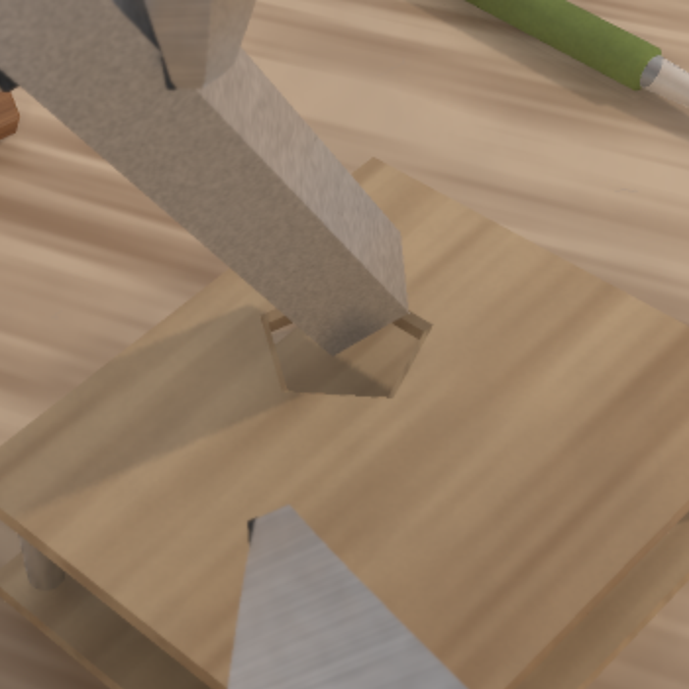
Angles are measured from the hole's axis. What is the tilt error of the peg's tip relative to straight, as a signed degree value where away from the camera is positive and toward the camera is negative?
+24°
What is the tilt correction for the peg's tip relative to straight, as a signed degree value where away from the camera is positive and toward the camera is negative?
-24°
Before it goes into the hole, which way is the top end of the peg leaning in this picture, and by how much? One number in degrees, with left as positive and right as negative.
21°
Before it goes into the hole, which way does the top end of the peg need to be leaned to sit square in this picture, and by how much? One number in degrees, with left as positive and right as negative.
-21°
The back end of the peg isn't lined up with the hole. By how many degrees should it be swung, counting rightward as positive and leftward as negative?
+21°
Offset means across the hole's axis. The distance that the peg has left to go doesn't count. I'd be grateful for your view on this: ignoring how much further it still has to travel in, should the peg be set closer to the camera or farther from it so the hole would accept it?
closer
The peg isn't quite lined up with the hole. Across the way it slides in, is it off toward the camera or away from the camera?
away
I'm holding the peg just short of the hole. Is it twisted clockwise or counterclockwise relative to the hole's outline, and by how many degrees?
Counterclockwise, 24 degrees.
